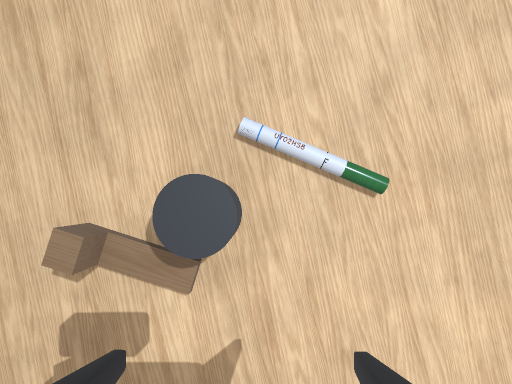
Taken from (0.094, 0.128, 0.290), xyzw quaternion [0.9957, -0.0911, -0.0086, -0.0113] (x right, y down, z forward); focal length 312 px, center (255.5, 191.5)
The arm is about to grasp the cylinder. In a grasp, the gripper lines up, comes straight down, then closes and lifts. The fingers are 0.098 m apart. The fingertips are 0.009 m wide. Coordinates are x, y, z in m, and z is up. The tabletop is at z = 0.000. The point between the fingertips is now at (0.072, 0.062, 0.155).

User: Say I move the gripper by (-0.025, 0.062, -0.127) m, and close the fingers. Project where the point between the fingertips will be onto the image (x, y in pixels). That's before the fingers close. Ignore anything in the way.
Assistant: (207, 213)

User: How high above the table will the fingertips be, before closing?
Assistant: 0.028 m

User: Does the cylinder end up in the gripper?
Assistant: Yes.

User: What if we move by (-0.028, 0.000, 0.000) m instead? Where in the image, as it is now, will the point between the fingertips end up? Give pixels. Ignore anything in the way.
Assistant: (175, 371)

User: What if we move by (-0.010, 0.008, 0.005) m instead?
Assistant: (210, 349)
